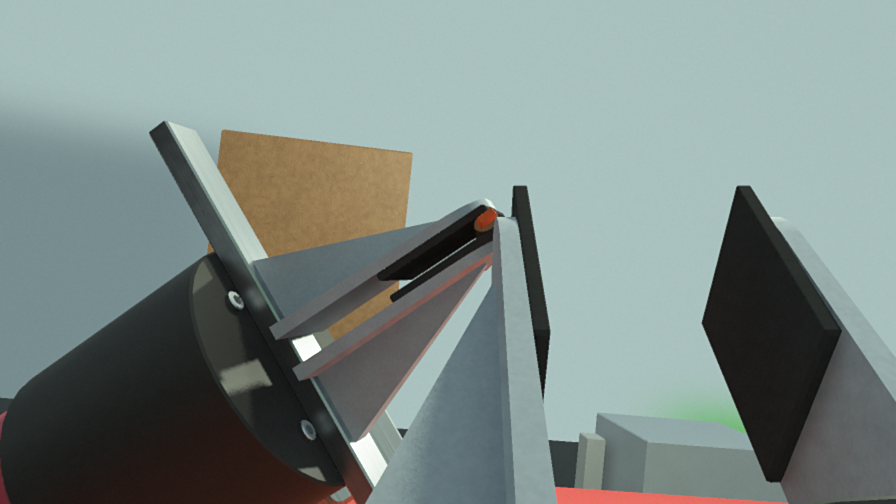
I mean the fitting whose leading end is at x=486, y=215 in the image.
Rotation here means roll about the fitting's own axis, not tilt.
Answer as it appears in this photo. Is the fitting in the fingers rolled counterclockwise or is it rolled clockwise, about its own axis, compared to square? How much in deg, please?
counterclockwise, 6 degrees
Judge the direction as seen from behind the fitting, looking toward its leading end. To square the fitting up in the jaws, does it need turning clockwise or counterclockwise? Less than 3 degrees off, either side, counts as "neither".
counterclockwise
